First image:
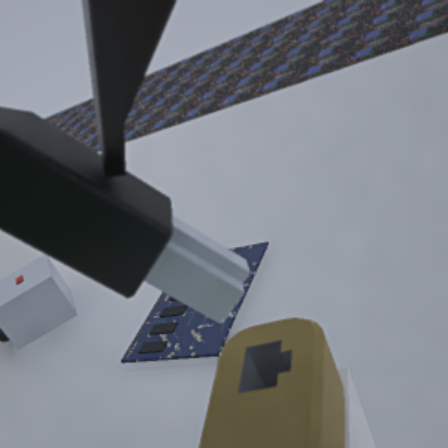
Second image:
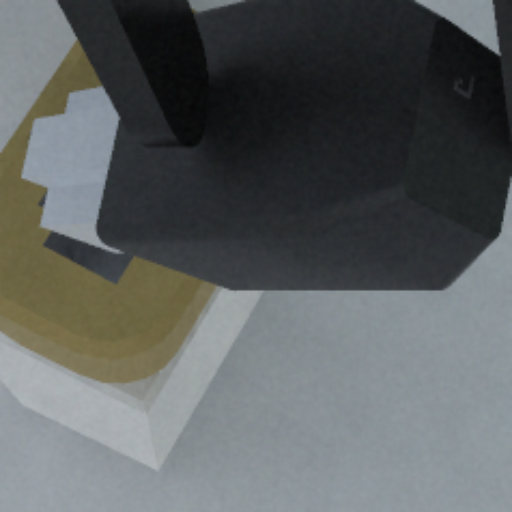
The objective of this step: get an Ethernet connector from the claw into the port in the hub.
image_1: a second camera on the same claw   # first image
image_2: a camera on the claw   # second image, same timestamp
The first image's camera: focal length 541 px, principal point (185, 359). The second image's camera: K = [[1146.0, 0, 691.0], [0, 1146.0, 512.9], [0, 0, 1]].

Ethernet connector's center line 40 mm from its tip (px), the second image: (405, 139)
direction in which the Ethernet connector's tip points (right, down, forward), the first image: [0.84, 0.43, 0.32]

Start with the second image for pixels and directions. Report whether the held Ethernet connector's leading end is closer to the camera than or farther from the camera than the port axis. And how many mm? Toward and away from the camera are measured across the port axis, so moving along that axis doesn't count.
closer, 1.3 mm

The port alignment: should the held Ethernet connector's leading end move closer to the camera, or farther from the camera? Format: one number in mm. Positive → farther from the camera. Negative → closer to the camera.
1.3
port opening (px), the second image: (112, 213)

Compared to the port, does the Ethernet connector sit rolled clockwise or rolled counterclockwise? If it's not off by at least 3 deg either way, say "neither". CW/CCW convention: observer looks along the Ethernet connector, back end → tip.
counterclockwise

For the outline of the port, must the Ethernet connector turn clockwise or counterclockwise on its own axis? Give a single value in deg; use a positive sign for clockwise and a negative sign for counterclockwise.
17.9

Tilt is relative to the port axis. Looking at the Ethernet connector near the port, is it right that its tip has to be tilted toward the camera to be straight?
Yes

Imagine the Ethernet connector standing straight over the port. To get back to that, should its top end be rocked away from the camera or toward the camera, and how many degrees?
Away from the camera, 16.7 degrees.

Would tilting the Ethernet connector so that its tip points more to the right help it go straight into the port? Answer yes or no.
yes

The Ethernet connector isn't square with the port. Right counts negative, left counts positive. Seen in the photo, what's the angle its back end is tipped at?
-28.6°
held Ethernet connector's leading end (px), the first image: (229, 292)
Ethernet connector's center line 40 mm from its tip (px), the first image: (3, 160)
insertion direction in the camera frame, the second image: [-0.40, 0.06, 0.91]
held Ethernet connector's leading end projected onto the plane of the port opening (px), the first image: (261, 359)
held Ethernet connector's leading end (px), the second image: (91, 175)
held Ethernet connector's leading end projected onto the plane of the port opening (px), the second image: (103, 227)
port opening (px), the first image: (260, 365)
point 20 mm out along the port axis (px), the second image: (98, 141)

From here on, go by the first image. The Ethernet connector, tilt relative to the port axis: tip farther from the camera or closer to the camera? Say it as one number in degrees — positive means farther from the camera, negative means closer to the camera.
-7.7

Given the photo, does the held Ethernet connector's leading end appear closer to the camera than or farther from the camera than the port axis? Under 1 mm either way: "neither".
farther
